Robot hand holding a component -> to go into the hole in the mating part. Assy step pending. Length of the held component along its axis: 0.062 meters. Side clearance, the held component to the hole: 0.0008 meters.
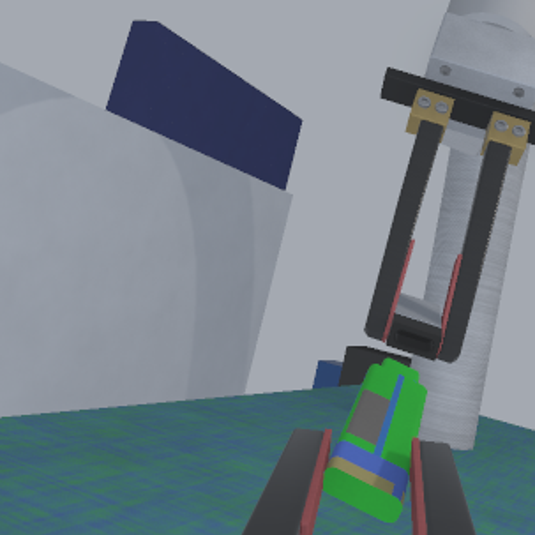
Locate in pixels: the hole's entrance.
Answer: (414, 341)
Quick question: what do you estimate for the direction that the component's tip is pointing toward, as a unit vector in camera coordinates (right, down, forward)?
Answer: [0.17, -0.12, 0.98]
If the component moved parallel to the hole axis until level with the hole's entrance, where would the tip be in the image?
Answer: (404, 339)
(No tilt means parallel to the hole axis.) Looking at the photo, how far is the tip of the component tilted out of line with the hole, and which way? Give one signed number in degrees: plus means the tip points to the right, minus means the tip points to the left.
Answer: 5°
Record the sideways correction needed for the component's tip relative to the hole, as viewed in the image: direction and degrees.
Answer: Left, 5°
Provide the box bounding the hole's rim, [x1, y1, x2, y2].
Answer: [394, 331, 433, 352]
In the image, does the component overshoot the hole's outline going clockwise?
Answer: Yes.
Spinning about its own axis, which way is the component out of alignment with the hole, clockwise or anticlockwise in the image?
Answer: It's out clockwise.
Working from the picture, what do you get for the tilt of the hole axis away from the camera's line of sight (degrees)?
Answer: 17
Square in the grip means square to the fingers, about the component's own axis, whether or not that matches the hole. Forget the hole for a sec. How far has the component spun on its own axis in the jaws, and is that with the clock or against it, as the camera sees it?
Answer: 18 degrees with the clock
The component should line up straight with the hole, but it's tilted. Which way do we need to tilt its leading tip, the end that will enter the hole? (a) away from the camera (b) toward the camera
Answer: a
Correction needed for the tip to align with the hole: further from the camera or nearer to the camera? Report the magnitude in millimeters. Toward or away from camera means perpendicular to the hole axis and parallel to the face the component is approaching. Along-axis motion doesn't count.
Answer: 1 mm further
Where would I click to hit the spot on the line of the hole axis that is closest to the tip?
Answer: (412, 371)
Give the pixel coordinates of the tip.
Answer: (401, 368)
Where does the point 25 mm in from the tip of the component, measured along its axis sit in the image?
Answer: (388, 409)
